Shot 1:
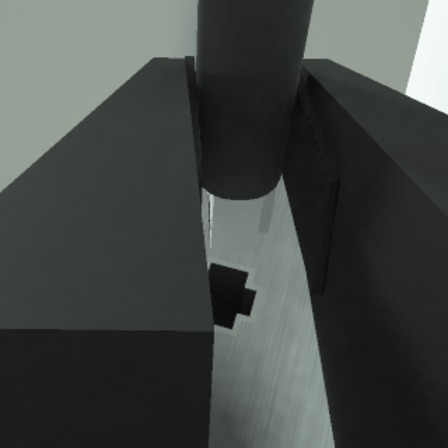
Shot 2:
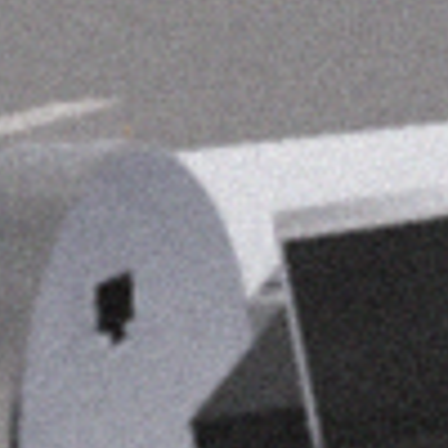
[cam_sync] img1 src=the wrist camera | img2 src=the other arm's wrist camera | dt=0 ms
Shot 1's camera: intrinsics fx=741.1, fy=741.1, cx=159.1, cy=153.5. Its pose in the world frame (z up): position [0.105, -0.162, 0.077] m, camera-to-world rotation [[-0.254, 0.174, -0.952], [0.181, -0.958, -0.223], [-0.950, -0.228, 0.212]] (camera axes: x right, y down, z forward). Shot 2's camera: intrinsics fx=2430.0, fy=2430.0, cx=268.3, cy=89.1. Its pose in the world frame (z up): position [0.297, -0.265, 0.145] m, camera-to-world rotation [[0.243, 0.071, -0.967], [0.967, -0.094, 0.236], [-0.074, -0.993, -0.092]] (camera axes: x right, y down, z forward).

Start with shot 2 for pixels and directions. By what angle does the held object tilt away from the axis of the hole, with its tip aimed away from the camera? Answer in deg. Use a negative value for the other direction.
5
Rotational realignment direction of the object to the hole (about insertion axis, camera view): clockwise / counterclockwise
clockwise
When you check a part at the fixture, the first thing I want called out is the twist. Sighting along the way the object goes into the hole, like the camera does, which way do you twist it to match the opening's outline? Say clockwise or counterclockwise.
clockwise
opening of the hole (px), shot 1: (221, 294)
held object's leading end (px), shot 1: (230, 219)
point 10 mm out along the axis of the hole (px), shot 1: (225, 262)
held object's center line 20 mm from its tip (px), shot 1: (239, 137)
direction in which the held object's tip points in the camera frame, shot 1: [0.02, 0.61, 0.79]
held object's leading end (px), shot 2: (266, 303)
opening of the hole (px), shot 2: (114, 302)
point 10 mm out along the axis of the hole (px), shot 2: (184, 302)
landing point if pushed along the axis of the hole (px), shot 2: (115, 303)
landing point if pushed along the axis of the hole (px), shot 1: (222, 295)
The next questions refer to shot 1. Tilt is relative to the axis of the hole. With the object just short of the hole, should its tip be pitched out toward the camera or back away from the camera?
Out toward the camera
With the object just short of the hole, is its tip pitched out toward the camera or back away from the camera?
Back away from the camera
